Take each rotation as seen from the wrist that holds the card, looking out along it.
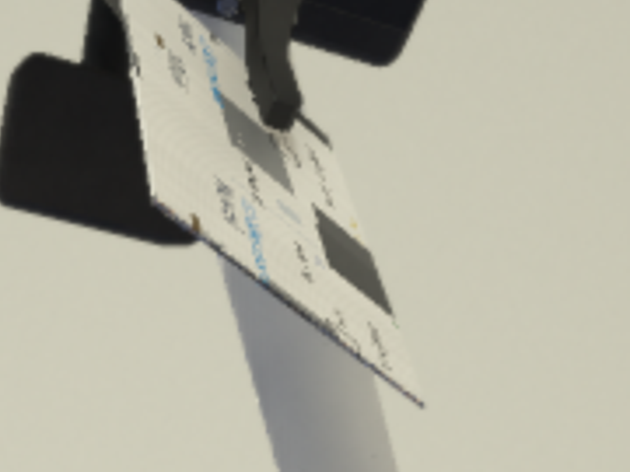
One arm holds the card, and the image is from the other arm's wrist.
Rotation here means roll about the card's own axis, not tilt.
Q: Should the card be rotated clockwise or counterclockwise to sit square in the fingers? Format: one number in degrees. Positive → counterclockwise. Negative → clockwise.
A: -22

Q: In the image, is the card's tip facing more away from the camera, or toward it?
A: toward
